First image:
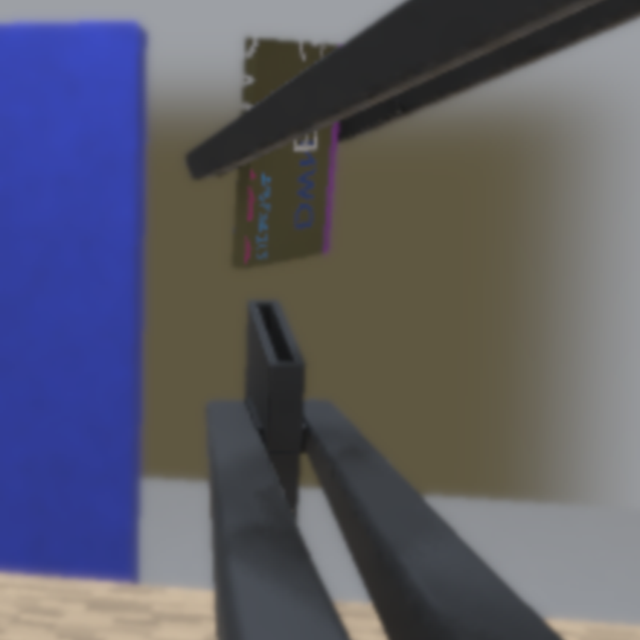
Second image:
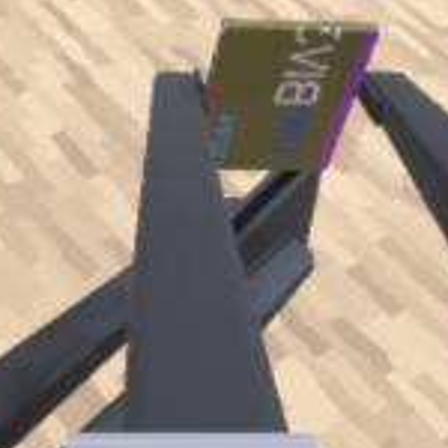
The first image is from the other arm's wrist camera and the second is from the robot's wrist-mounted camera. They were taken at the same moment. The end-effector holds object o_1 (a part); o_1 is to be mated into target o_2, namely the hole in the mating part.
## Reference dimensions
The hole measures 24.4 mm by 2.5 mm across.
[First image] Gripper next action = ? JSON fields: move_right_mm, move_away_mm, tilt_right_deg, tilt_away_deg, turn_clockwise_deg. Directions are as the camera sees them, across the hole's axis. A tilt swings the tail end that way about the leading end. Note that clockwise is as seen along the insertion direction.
{"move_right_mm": -0.7, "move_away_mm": 4.9, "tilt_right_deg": -1, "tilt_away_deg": -9, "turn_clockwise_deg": -40}
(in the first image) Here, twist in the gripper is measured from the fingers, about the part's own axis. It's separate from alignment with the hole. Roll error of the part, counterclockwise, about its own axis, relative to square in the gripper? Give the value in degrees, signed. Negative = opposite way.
6.5
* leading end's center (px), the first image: (282, 260)
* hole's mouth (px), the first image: (274, 330)
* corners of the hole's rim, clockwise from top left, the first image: (256, 302), (271, 302), (295, 361), (278, 361)
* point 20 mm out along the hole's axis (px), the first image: (279, 206)
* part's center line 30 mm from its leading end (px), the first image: (296, 54)
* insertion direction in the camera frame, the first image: [0.02, 0.95, 0.32]
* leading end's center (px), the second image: (255, 165)
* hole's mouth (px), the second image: (267, 193)
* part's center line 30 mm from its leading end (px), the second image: (299, 34)
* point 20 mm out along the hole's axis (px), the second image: (278, 122)
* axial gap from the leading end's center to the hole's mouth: 13 mm
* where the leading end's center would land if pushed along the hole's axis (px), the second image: (249, 211)
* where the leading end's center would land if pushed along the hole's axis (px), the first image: (278, 342)
